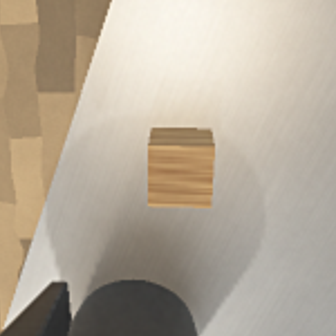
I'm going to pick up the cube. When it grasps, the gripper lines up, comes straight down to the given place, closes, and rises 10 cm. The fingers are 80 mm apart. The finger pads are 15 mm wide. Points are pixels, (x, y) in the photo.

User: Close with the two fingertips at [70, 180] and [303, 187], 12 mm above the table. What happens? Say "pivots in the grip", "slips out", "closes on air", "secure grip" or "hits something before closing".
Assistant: secure grip
